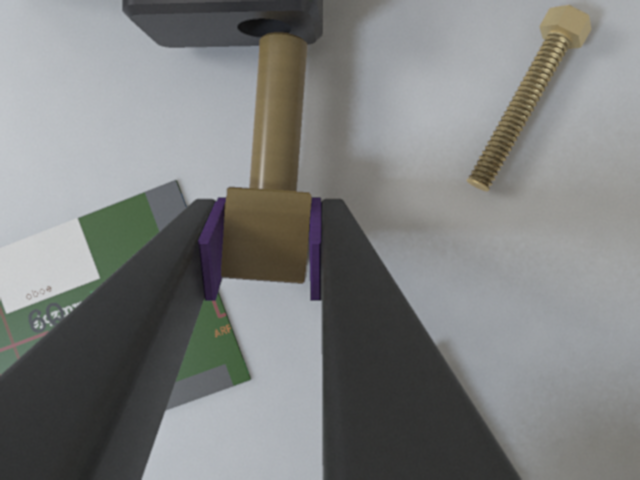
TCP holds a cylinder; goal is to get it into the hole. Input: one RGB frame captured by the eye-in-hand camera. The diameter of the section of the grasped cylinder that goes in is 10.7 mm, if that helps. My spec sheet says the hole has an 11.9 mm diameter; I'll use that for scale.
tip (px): (283, 40)
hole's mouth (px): (264, 28)
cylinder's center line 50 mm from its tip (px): (267, 263)
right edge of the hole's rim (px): (291, 29)
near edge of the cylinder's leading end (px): (284, 32)
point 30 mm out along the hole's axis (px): (264, 166)
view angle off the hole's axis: 70°
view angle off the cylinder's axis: 70°
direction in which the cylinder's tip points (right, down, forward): [0.07, -1.00, -0.01]
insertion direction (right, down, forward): [0.00, -1.00, -0.03]
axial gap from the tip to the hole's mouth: 1.6 mm
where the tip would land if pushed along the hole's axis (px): (283, 33)
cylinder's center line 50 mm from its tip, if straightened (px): (284, 264)

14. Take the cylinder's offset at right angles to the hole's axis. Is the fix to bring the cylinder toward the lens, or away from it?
Toward the lens, 2.5 mm.

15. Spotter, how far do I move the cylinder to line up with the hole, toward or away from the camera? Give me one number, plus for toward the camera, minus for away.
+2.5 mm

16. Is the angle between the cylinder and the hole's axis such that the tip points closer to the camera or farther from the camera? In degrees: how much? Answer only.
farther, 1°

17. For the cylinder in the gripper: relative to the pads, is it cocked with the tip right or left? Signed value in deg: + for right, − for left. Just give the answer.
4

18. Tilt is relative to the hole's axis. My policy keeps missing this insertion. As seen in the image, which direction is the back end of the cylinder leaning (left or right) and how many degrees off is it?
Left, 4 degrees

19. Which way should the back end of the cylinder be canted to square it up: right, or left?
It should be canted right.
